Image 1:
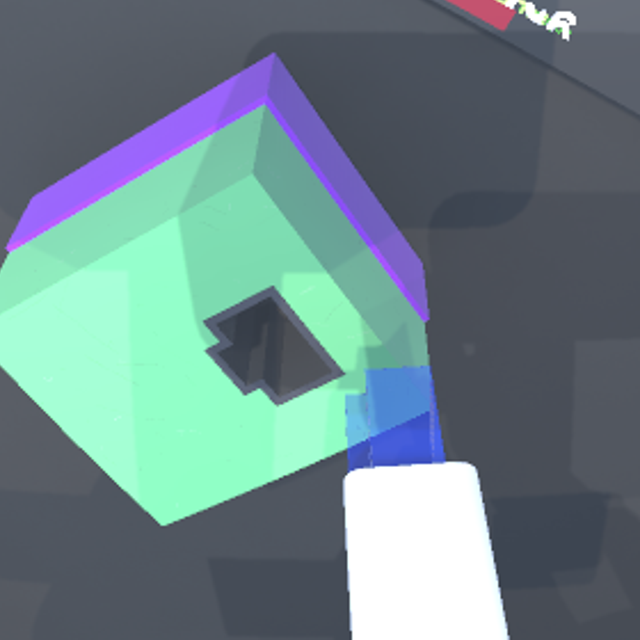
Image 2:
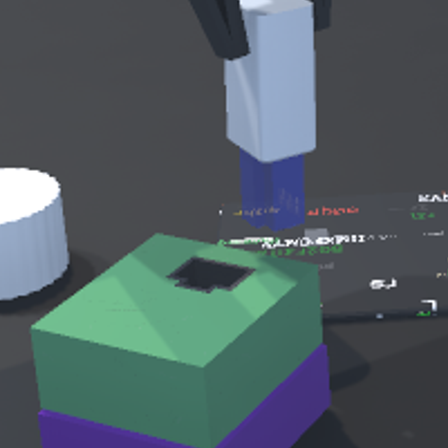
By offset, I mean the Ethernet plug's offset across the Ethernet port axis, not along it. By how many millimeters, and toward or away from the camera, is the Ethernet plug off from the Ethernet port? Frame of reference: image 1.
1.0 mm away from the camera.

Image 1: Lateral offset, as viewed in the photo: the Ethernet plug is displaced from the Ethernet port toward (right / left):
Right

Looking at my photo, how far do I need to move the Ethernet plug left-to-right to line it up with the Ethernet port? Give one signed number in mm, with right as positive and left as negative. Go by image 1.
-13.3 mm

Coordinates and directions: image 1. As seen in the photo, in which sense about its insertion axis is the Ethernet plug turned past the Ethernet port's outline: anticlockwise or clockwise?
clockwise

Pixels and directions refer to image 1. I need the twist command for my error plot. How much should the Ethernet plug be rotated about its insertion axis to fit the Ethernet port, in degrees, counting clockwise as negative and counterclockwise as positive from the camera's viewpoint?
30°

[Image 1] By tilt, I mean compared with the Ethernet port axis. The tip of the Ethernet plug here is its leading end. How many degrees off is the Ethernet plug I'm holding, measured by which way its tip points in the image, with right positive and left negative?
-2°

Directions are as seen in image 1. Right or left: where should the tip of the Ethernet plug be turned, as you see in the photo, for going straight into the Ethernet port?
right
